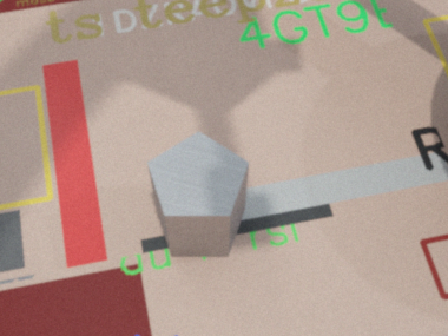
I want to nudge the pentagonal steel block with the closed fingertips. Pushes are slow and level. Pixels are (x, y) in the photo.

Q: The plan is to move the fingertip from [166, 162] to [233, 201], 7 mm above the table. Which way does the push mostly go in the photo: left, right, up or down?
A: right

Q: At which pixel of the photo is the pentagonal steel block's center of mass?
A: [199, 200]

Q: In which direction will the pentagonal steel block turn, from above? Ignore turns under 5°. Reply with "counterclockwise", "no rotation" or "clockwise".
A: clockwise
